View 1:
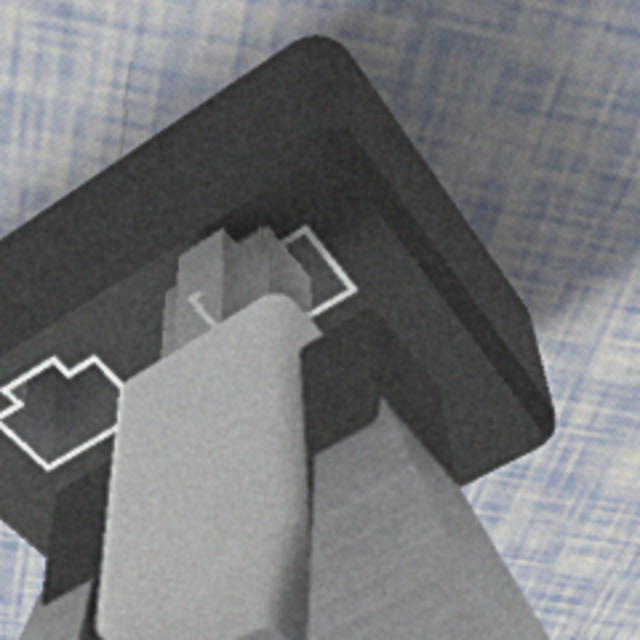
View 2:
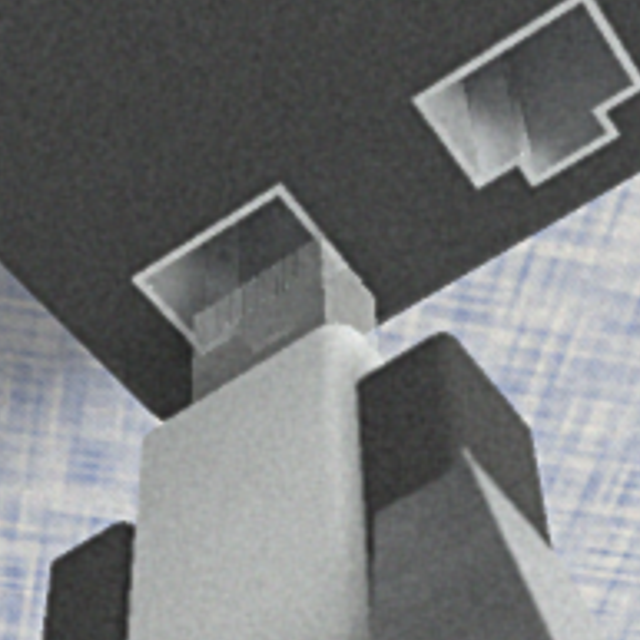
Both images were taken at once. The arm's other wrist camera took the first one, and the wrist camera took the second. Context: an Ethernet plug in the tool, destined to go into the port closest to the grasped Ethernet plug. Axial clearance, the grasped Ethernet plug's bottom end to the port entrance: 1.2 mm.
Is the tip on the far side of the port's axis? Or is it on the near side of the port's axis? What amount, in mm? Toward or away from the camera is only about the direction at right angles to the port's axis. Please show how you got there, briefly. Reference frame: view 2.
View 2: tip at (283, 304), port at (240, 272)
View 1: tip at (237, 282), port at (272, 294)
Let g be the gap along the axis, d the offset away from view 2's camera, and s the offset to the right in view 2
s ≈ 3.2 mm
In view 2 it looks 2.3 mm out along the axis: 0.56 g + 0.83 d - 0.02 s = 2.3
In view 1 it looks -1.1 mm out along the axis: 0.56 g - 0.83 d - 0.03 s = -1.1
Solving: g = 1.2 mm, d = 2.0 mm
Final answer: far side, 2.0 mm
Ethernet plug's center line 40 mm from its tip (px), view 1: (237, 599)
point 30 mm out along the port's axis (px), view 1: (278, 513)
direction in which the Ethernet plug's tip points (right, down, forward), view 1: [-0.03, -0.69, 0.72]
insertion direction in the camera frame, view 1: [-0.03, -0.69, 0.72]
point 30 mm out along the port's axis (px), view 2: (239, 550)
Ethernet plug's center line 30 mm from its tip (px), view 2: (291, 586)
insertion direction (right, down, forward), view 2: [-0.04, -0.71, 0.71]
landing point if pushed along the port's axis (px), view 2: (283, 295)
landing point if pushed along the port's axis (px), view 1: (237, 275)
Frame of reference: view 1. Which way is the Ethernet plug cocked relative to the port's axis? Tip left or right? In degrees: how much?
0 degrees
